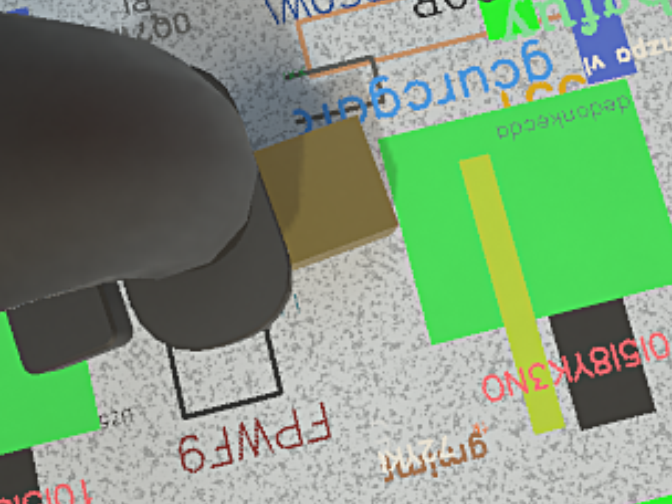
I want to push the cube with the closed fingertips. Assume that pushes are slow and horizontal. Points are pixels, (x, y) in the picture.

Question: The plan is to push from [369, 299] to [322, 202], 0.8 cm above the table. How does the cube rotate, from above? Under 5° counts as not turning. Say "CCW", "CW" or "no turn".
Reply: no turn
